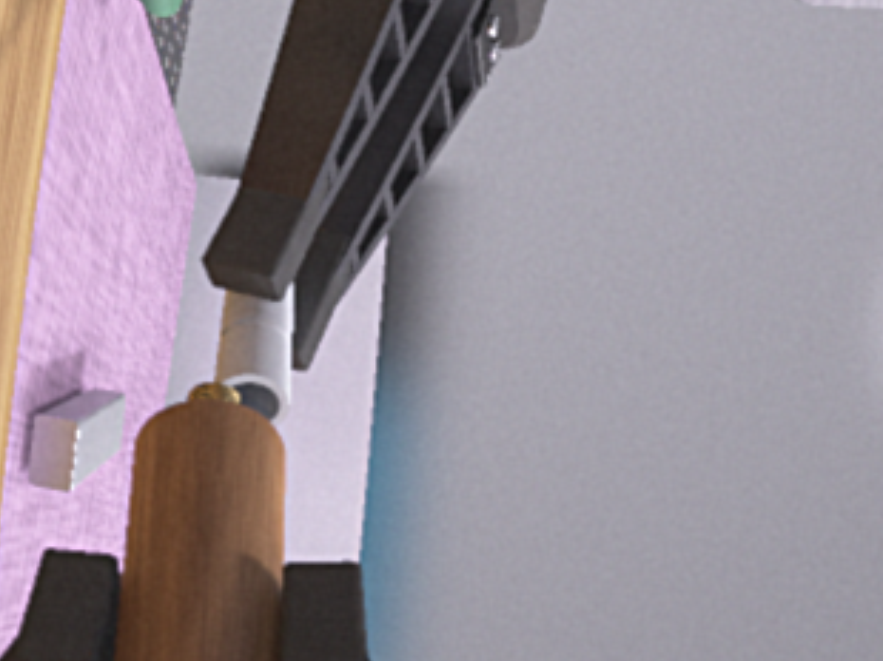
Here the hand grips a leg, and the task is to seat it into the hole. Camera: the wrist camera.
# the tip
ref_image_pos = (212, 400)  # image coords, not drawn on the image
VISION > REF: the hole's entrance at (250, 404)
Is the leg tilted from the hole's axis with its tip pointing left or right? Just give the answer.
Left

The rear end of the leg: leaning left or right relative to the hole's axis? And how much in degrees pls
Right, 2°

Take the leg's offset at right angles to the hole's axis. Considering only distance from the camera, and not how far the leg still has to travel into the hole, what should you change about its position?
Move it farther from the camera

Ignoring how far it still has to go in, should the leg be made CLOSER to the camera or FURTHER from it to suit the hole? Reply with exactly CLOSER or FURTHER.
FURTHER
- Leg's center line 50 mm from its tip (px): (198, 651)
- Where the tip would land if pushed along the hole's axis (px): (213, 393)
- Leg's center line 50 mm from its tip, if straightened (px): (182, 651)
